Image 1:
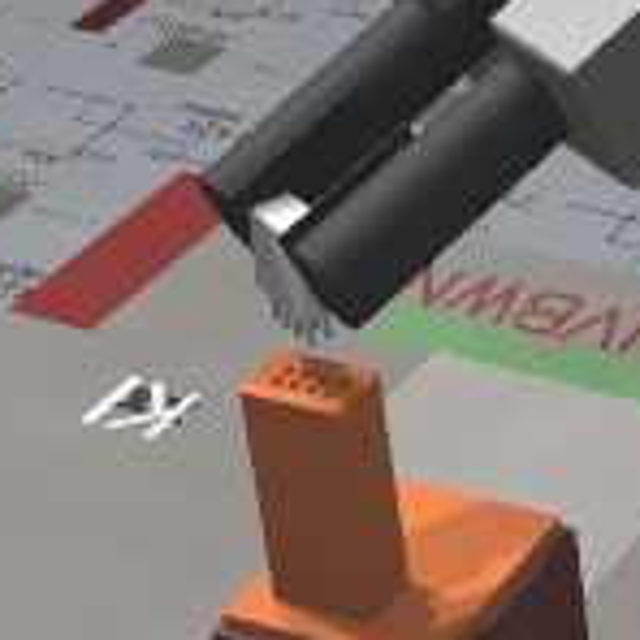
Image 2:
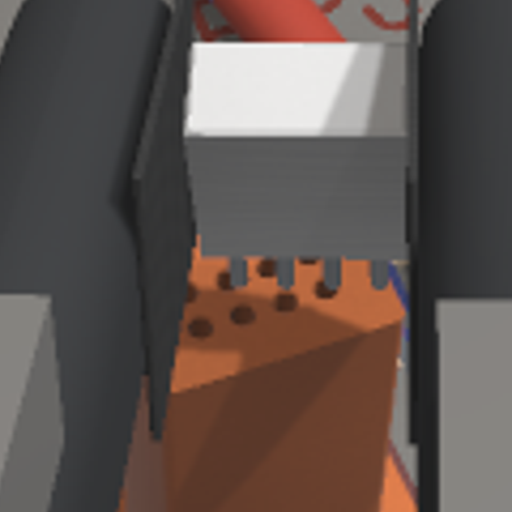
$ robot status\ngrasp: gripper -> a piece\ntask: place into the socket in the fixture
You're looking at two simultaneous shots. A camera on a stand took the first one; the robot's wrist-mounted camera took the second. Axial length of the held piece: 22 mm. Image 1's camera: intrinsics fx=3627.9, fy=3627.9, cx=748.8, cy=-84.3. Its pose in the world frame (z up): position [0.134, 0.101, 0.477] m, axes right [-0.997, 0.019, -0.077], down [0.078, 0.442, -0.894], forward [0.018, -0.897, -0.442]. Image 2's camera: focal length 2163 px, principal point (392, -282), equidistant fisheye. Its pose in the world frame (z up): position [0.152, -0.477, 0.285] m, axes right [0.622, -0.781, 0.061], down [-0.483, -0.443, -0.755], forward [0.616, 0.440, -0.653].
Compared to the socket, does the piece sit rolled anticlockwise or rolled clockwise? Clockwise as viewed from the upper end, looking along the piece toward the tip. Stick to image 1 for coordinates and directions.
Clockwise
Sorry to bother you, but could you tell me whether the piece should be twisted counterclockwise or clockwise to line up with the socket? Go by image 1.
Counterclockwise
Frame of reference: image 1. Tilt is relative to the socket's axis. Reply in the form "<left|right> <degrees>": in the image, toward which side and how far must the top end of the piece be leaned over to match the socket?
left 3
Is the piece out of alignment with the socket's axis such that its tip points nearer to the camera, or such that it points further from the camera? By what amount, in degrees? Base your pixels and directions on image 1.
Further, 3°
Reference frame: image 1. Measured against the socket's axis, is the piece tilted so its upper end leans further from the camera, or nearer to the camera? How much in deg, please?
Nearer, 3°
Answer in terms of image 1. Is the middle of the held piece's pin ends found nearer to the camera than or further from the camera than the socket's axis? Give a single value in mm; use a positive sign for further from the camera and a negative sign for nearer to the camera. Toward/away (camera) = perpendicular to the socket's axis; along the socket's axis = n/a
5
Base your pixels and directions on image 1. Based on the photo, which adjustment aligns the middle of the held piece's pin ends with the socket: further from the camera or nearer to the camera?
Nearer
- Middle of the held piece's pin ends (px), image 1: (302, 327)
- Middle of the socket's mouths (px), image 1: (309, 381)
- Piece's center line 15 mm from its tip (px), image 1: (296, 253)
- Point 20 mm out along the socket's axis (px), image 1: (293, 281)
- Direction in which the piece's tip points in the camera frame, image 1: [0.01, 0.88, 0.47]
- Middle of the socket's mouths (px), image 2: (255, 289)
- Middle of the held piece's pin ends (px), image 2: (310, 262)
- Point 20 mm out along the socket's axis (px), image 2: (259, 135)
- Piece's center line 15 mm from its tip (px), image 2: (301, 146)
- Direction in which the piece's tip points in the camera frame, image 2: [0.01, 0.74, 0.68]
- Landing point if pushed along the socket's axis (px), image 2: (307, 318)
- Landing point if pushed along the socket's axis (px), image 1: (308, 365)
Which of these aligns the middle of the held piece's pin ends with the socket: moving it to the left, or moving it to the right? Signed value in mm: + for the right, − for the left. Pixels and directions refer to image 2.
-4
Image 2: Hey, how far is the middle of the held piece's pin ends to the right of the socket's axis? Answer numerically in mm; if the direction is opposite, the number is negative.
4
